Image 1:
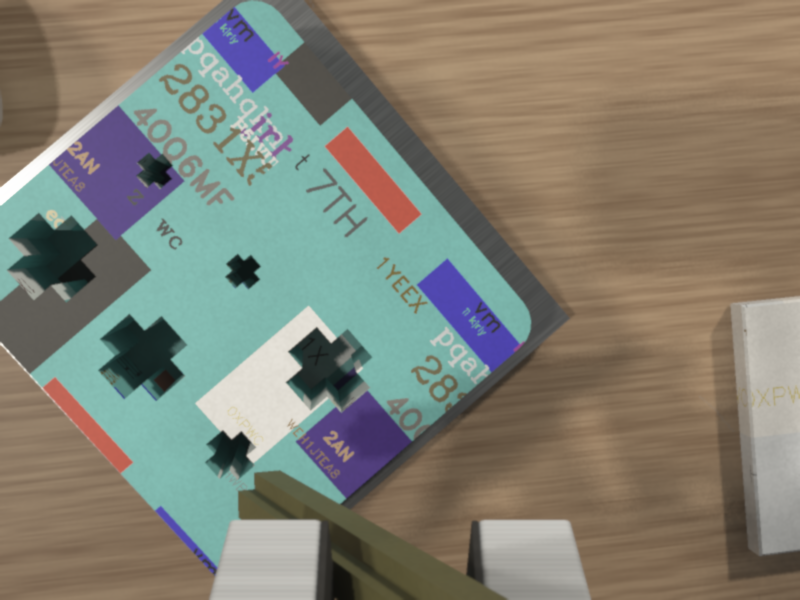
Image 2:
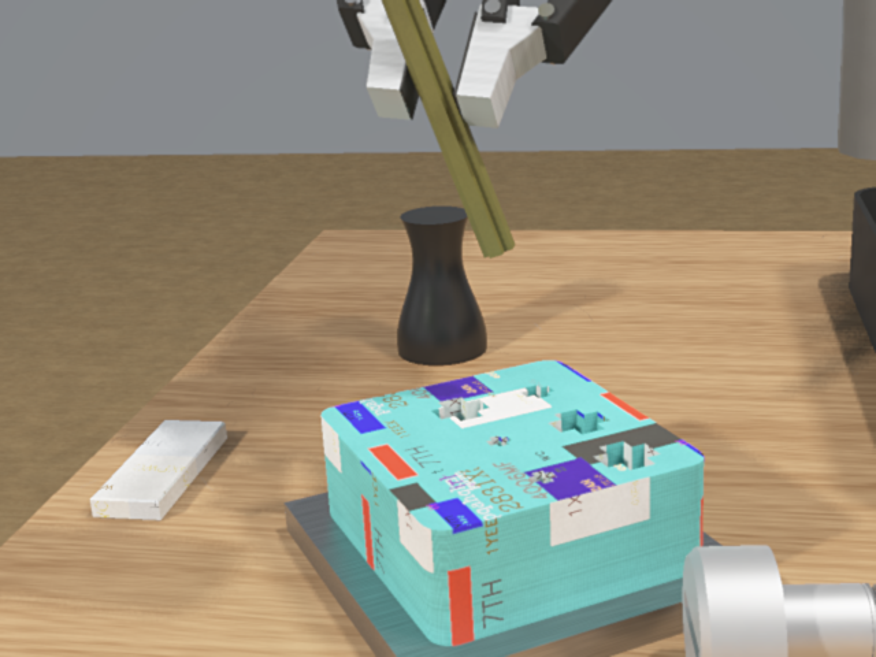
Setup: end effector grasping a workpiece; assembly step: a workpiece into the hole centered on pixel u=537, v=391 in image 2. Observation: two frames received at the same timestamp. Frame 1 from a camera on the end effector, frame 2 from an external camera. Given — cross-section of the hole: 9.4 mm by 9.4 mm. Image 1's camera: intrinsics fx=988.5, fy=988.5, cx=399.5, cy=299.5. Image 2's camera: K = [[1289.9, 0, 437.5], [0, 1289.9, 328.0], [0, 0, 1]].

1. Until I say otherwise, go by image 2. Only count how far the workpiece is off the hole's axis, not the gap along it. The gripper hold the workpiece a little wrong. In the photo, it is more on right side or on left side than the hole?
Left side
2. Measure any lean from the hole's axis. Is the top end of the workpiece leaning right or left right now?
Left
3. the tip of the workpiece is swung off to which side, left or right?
right
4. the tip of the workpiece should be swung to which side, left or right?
left
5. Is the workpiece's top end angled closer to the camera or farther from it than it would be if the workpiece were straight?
It's angled farther from the camera.
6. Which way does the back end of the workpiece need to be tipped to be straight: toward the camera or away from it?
The back end needs to be tipped toward the camera.
